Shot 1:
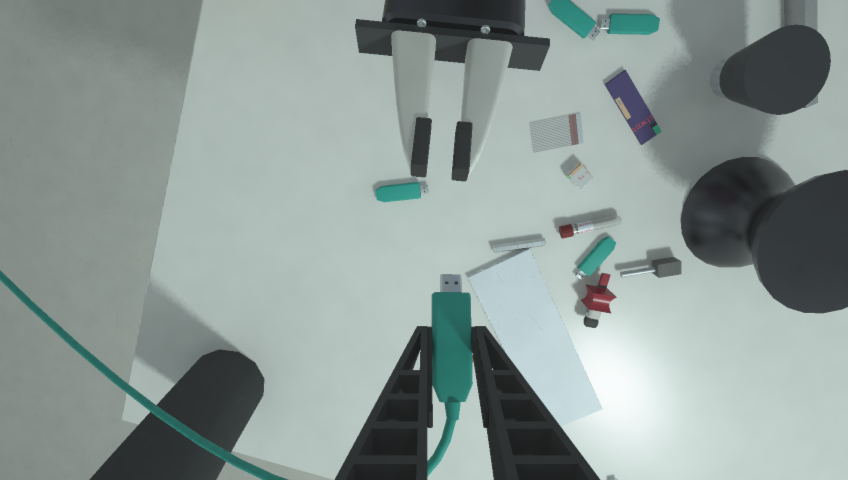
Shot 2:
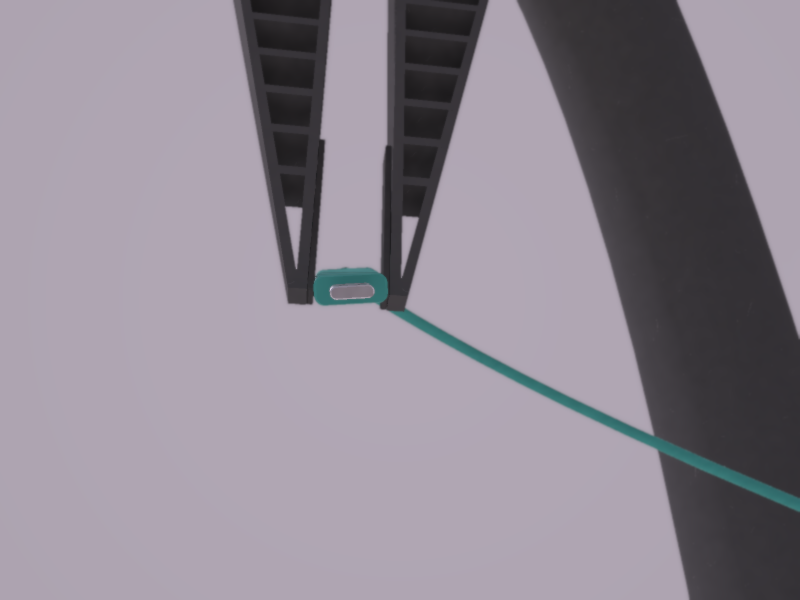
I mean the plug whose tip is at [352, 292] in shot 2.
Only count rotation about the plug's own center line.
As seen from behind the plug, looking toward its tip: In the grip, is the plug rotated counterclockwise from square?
No

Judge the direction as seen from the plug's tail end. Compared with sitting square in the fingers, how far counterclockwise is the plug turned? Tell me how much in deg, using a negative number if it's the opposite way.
-7

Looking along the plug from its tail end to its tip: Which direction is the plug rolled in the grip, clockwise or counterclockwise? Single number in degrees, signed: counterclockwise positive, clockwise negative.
-7

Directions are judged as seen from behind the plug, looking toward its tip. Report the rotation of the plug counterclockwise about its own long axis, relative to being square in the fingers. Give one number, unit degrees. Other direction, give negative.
-7
